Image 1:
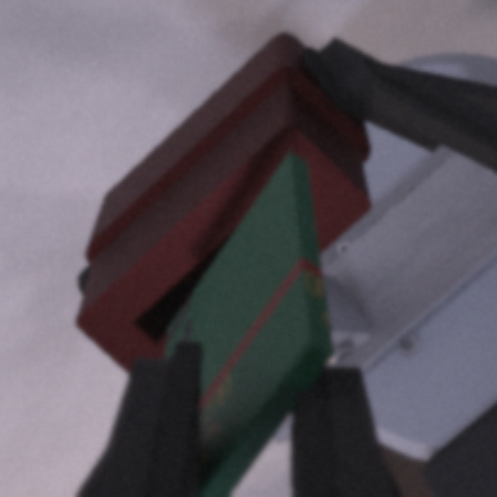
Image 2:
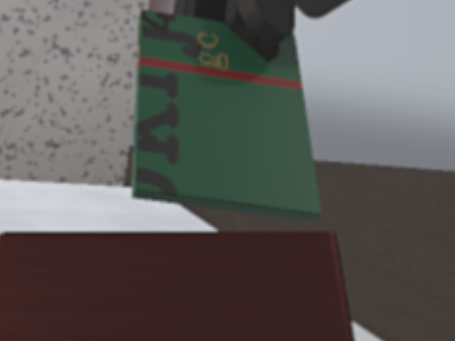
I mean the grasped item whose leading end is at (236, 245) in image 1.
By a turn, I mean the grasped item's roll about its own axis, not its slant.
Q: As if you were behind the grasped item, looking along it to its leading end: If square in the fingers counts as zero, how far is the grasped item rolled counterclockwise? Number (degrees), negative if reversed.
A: -31
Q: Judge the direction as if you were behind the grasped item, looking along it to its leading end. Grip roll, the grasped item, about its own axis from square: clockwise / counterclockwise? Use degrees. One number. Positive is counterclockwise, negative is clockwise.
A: -31
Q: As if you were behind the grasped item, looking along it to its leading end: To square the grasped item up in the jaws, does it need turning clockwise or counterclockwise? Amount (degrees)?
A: 31 degrees counterclockwise
